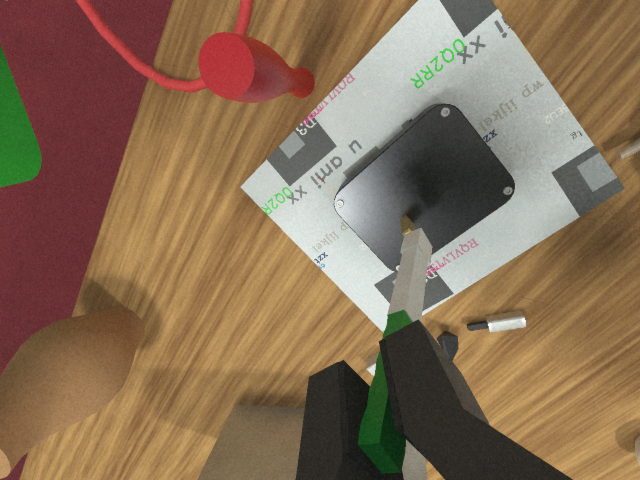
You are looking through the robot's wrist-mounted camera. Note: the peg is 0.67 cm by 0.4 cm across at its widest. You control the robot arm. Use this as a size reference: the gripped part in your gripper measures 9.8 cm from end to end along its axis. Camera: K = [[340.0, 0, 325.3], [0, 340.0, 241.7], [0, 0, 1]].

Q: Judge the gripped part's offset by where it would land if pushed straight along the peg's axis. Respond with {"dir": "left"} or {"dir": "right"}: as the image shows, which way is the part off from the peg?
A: {"dir": "right"}
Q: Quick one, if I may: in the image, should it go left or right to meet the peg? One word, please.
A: left
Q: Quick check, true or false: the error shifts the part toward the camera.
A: True
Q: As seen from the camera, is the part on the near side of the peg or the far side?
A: near
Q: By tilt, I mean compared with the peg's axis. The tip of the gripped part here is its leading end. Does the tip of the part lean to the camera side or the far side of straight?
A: It leans to the camera side, by 3°.
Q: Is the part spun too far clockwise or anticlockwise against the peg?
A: clockwise
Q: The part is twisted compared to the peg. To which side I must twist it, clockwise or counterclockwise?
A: Counterclockwise
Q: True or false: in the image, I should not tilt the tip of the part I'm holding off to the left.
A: False
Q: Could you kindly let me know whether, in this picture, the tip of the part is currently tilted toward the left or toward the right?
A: The tip is tilted toward the right.
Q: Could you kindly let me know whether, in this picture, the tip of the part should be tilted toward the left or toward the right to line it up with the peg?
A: The tip should be tilted toward the left.
